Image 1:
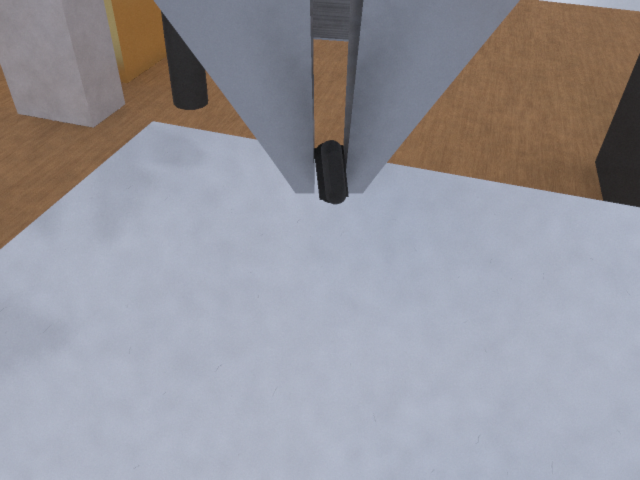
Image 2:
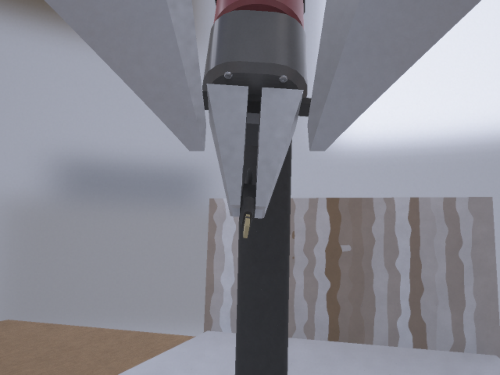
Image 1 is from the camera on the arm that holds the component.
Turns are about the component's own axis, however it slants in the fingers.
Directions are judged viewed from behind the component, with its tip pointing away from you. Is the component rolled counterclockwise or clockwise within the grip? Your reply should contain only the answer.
Counterclockwise

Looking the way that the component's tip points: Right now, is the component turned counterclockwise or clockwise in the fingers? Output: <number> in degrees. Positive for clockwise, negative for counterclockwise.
-7

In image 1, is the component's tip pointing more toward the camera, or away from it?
Away

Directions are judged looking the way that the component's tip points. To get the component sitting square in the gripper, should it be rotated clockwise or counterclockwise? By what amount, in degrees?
7° clockwise
